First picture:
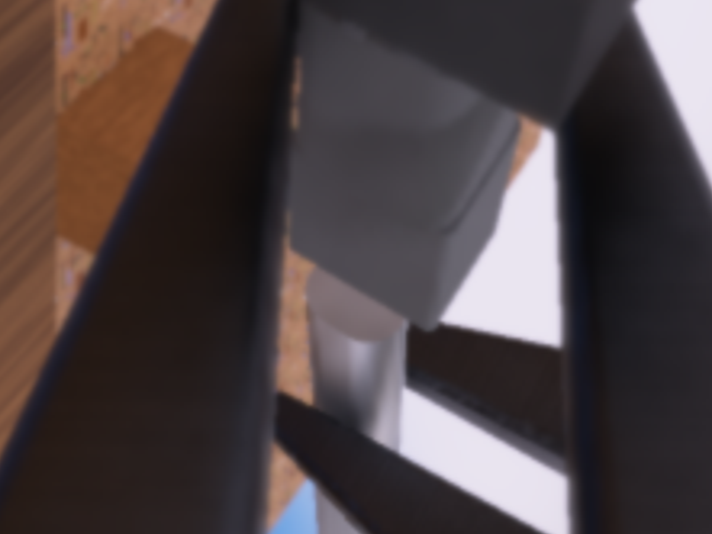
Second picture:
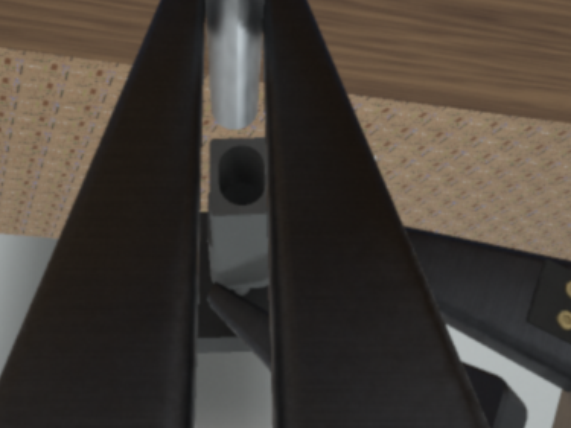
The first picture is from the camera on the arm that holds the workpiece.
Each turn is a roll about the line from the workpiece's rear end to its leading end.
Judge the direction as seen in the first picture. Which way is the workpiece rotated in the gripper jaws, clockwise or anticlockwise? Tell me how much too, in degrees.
clockwise, 30°
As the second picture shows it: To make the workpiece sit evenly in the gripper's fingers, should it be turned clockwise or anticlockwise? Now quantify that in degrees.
clockwise, 30°
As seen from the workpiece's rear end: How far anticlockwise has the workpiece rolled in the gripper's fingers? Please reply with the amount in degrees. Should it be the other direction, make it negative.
-30
